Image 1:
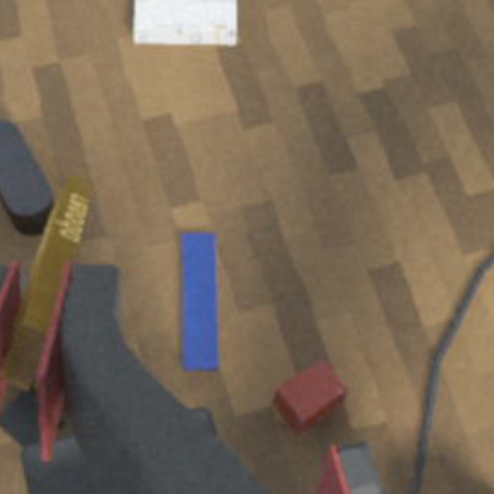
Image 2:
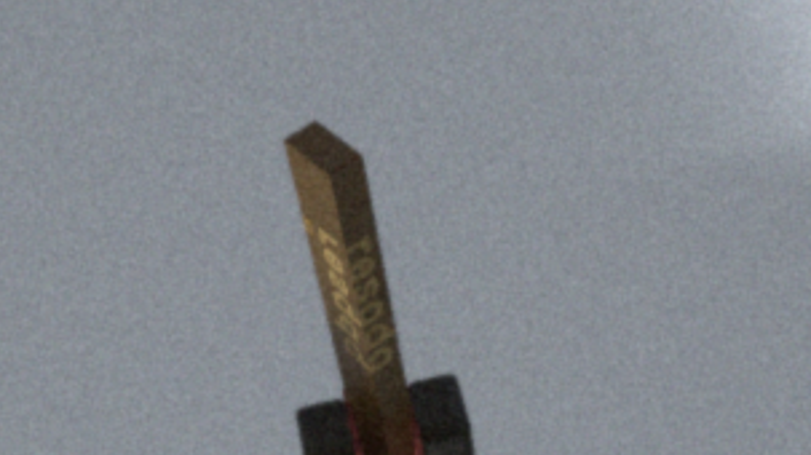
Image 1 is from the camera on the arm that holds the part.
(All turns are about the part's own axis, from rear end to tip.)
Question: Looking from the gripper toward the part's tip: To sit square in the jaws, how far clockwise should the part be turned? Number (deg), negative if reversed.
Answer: -28

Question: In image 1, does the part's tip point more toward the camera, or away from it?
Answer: away

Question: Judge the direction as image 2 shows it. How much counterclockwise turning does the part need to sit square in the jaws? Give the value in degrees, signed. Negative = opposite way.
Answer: -28

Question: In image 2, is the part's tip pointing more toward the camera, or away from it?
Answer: toward

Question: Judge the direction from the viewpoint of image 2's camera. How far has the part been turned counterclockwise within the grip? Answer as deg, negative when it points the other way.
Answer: +28
